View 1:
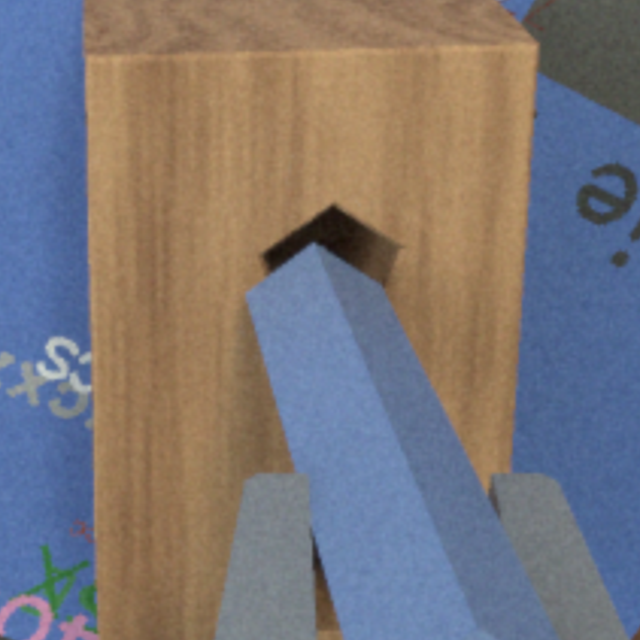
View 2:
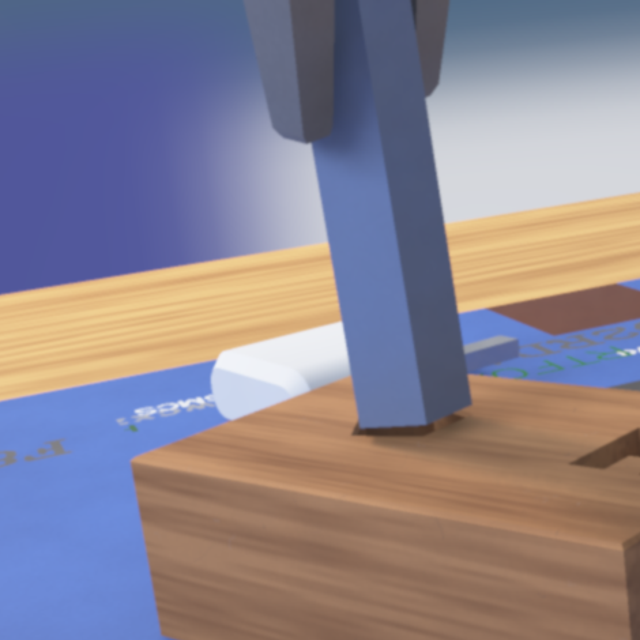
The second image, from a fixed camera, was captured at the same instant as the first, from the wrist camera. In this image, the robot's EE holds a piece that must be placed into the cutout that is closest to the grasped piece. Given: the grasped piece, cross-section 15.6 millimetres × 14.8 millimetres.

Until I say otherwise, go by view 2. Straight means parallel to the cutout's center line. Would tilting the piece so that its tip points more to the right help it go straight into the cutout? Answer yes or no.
no

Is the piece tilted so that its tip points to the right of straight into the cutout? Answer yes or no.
yes

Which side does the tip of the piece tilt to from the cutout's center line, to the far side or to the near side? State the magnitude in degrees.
2.2° to the near side

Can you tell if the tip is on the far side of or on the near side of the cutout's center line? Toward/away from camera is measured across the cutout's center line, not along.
Near side

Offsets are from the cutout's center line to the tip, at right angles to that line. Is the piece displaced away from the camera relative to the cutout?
No
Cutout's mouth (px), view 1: [332, 274]
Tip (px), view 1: [313, 310]
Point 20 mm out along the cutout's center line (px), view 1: [366, 364]
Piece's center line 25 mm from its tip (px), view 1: [356, 421]
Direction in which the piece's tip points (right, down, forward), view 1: [-0.12, -0.22, 0.97]
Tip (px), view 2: [412, 412]
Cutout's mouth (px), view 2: [408, 420]
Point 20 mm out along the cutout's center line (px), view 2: [390, 277]
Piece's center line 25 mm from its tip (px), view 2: [382, 229]
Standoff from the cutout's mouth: 2.1 mm
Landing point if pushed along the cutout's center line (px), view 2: [414, 427]
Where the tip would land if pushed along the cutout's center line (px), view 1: [310, 301]
